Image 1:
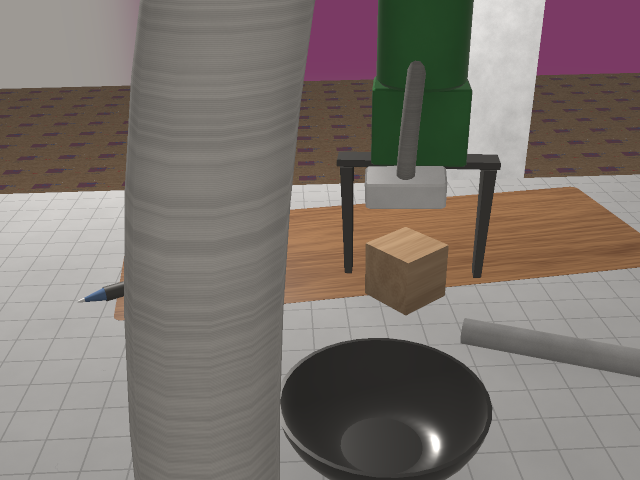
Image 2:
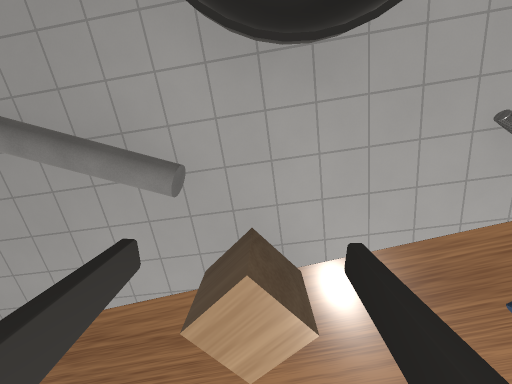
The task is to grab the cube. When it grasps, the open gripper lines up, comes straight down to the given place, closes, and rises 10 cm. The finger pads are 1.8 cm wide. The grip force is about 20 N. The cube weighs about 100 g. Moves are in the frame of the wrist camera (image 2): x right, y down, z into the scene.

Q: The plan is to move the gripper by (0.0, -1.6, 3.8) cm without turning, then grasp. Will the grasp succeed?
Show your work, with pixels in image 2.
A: Open fingertips: (170, 214) and (322, 216)
Their height above the table: 1.1 cm
Way in: clear.
Between the pads: nothing. They close 0.6 cm to the side of it.
Answer: No

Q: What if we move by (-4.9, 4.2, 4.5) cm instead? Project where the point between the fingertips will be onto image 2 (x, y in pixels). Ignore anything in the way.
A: (178, 292)

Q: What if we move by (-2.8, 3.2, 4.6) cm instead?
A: (208, 279)

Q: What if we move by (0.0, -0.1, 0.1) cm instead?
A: (241, 251)

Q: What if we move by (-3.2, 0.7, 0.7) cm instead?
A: (184, 262)

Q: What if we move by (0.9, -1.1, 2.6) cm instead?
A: (257, 224)

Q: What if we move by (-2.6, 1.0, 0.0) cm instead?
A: (189, 274)
